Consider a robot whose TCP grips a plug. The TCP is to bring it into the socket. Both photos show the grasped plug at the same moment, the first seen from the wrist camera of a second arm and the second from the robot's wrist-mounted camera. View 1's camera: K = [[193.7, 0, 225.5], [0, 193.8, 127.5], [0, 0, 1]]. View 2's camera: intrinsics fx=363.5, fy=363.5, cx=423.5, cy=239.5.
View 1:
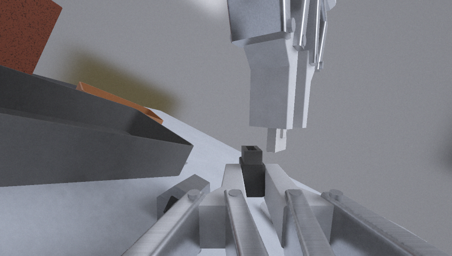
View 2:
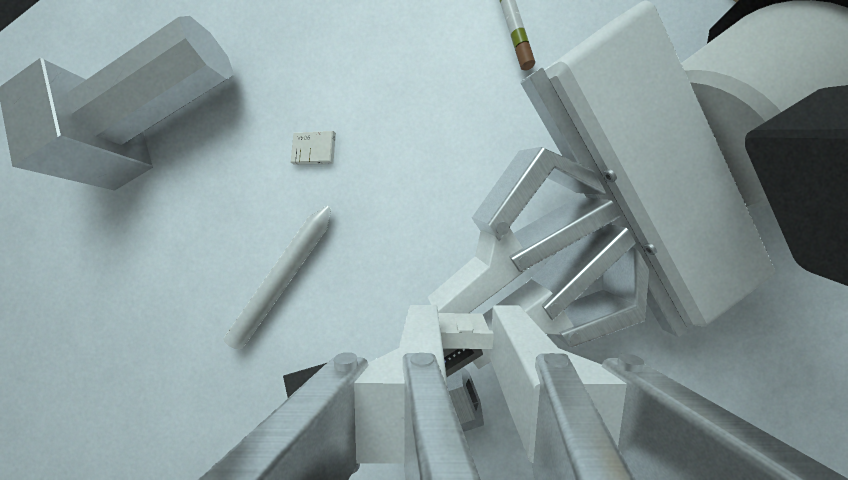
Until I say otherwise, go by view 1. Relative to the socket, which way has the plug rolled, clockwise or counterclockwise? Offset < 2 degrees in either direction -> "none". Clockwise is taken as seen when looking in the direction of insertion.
clockwise
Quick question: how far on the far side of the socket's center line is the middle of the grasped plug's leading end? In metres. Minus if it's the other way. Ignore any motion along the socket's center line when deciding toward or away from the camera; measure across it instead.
-0.0082
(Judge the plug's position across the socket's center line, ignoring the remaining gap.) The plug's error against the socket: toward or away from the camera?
Toward
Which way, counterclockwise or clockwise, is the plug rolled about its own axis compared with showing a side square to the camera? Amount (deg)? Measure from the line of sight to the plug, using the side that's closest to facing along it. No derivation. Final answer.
clockwise, 21.1 degrees
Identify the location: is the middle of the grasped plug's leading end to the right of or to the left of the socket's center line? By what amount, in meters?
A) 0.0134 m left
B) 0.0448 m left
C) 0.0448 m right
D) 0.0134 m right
D
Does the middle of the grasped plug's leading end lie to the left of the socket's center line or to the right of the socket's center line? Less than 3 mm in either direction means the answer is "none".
right
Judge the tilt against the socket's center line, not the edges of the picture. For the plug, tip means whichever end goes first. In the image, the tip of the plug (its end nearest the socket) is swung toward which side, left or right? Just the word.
left
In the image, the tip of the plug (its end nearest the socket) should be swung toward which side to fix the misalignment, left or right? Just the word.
right
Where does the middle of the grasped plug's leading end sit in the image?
(276, 150)
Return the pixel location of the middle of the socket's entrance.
(251, 148)
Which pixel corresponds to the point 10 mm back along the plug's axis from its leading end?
(277, 131)
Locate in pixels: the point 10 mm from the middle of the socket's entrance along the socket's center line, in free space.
(251, 130)
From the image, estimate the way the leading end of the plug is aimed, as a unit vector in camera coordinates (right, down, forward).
[-0.05, 1.00, 0.07]
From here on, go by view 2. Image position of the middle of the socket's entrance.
(452, 359)
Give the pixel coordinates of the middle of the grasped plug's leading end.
(459, 319)
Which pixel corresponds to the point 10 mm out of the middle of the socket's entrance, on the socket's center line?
(456, 377)
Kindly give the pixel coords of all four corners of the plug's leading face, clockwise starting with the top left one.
(437, 312), (482, 313), (481, 325), (437, 325)
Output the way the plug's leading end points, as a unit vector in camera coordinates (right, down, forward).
[-0.02, -0.20, 0.98]
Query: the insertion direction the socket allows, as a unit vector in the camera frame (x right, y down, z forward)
[-0.04, -0.25, 0.97]
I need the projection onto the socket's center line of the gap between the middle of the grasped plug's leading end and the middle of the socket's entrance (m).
0.0004 m
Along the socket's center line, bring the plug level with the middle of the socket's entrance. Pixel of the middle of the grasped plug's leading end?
(459, 318)
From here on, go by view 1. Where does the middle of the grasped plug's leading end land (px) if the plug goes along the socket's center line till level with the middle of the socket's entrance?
(276, 151)
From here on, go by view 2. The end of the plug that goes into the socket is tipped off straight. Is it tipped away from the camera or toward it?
away
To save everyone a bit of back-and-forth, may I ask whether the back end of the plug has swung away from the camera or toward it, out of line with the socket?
Toward
